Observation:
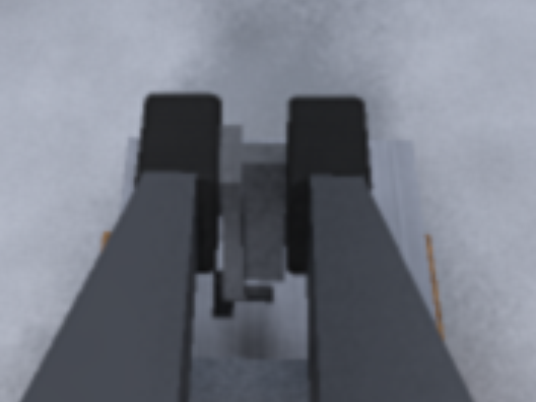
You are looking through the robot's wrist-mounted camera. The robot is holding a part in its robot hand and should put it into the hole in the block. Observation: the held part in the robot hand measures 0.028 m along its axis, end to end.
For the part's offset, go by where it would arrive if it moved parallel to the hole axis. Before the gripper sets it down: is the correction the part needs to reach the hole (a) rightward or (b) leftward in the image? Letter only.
b
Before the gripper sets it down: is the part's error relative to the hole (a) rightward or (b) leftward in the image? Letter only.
a
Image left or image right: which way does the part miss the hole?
Image right
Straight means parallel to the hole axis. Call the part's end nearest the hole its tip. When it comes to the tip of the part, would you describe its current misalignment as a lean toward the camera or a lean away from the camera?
Away
